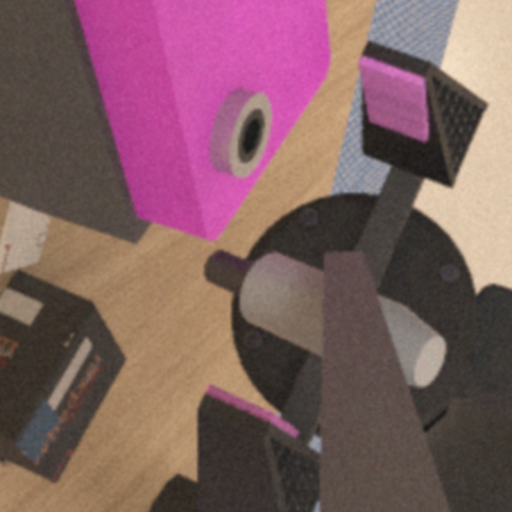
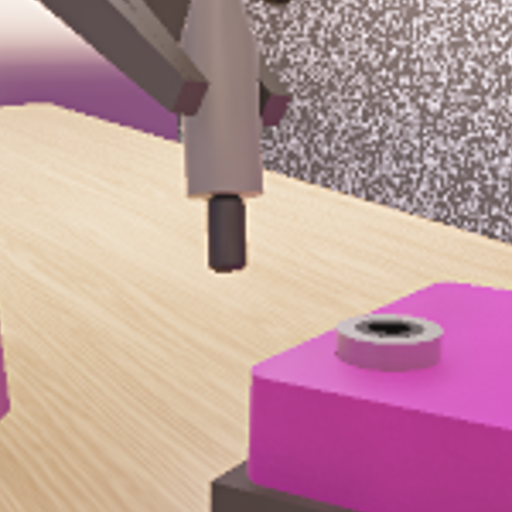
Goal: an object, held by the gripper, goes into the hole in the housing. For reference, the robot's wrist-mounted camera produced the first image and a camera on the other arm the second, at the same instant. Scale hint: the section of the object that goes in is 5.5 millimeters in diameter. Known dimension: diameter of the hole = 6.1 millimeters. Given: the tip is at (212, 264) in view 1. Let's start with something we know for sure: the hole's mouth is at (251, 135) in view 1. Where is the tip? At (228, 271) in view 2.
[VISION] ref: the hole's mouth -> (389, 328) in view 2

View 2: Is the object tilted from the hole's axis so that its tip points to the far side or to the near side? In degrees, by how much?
Near side, 15°

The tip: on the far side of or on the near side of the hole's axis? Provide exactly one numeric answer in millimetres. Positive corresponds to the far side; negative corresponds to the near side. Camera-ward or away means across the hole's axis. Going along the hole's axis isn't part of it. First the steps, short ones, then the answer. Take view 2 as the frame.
View 2: tip at (228, 271), hole at (389, 328)
View 1: tip at (212, 264), hole at (251, 135)
Let g be the gap along the axis, d the offset away from view 2's camera, and s the offset to the right in view 2
s ≈ -22.8 mm
In view 2 it looks 7.0 mm out along the axis: 0.96 g + 0.27 d + 0.02 s = 7.0
In view 1 it looks -0.4 mm out along the axis: 0.91 g - 0.4 d + 0.07 s = -0.4
Solving: g = 5.2 mm, d = 9.0 mm
So: 9.0

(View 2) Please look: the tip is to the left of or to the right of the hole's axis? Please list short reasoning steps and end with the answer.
Tip at (228, 271), hole at (389, 328)
Gap along the axis ≈ 5.4 mm
Pushed straight in, it lands at (227, 308)
Its miss has a component of 162.8 px left
Scale that way ≈ 7.14 px/mm
Offset = 162.8 / 7.14 = 22.8 mm
So: Left
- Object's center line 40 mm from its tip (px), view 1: (426, 359)
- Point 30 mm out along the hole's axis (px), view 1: (419, 183)
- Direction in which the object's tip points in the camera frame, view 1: [-0.75, -0.27, 0.60]
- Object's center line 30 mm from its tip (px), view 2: (219, 68)
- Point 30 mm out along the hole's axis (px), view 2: (400, 110)
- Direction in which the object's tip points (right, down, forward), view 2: [0.07, 0.99, -0.11]
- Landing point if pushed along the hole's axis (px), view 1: (183, 254)

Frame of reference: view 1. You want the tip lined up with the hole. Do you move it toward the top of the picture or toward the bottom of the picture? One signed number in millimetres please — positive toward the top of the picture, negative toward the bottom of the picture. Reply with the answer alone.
21.6

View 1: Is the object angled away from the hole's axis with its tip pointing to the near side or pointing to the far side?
Far side

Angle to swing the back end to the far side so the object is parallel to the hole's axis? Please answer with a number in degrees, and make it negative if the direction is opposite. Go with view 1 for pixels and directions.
15
